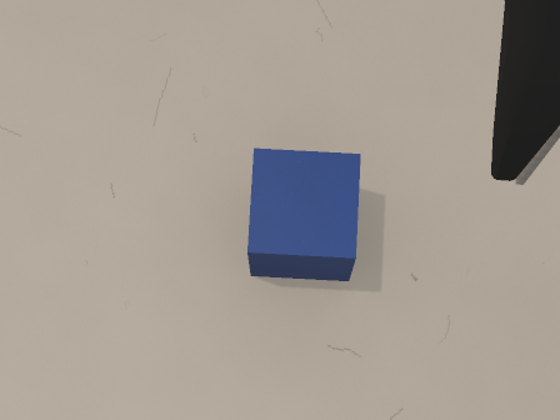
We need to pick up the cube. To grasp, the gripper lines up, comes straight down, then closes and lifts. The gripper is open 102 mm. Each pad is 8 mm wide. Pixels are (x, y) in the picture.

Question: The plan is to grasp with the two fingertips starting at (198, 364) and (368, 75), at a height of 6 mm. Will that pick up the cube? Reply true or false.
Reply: true
